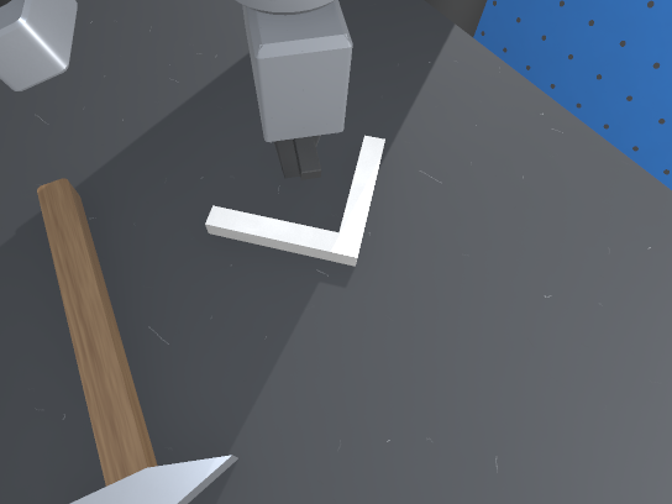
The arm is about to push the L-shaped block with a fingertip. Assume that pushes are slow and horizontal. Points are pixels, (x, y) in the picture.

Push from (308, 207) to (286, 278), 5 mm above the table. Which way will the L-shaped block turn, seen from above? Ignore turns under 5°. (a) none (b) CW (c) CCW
c
